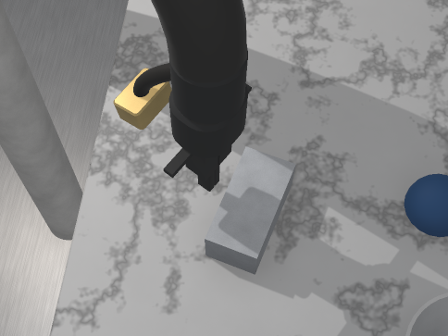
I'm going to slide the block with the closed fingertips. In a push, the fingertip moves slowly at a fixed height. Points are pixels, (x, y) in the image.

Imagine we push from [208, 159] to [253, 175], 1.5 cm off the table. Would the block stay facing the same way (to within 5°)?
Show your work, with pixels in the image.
In the image, it goes mostly right.
The center of mass is at [250, 210].
The push's line passes above the center of mass.
Pushing right, above the center of mass, turns it clockwise.
Answer: No
